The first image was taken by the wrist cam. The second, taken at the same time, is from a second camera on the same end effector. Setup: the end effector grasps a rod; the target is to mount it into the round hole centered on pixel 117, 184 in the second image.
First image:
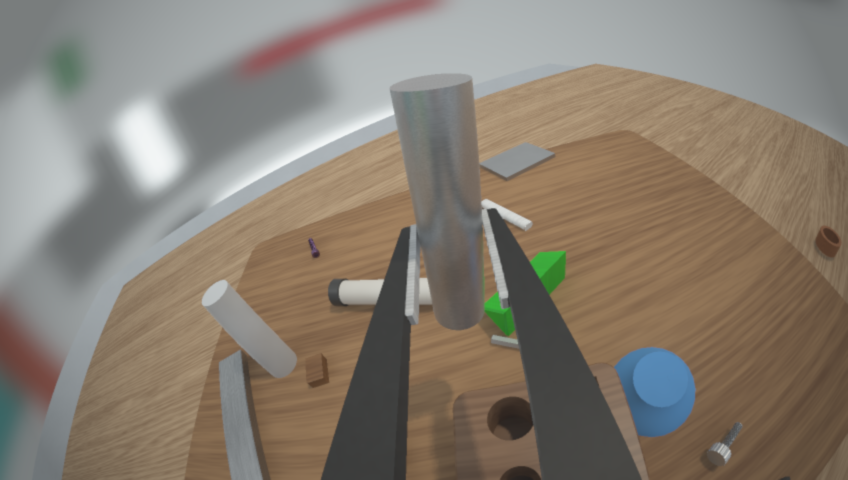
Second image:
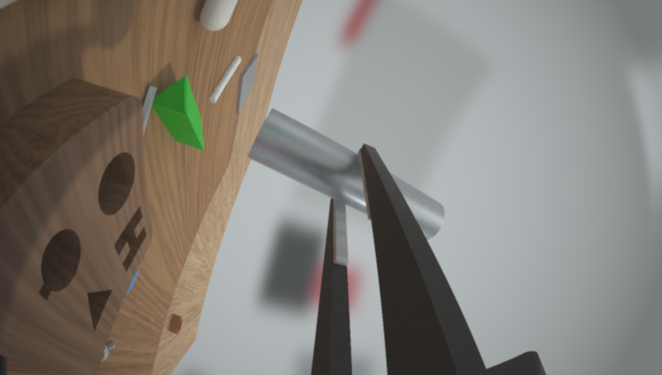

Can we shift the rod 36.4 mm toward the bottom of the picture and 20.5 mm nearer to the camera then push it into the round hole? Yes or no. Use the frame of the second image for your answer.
No. Tilt the rod's rear end 6° toward the top of the picture and 4° nearer to the camera, pivoting on its tip. Then make that move, and push it straight in.

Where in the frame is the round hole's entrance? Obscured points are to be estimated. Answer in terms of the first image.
(510, 418)

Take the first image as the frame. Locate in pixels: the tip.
(459, 309)

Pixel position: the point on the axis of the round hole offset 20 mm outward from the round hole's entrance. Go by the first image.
(508, 403)

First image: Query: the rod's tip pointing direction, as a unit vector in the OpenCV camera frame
[0.14, 0.77, 0.62]

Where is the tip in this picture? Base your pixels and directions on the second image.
(259, 132)

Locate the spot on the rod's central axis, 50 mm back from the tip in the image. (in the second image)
(361, 184)

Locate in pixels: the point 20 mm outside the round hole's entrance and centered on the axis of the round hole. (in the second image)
(162, 203)

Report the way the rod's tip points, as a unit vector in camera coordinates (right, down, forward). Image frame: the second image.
[-0.85, -0.42, -0.31]

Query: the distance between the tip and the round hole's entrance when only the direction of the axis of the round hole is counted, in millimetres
42.1 mm

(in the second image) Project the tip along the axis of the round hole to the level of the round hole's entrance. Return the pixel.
(171, 102)

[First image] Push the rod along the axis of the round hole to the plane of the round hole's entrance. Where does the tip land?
(473, 355)
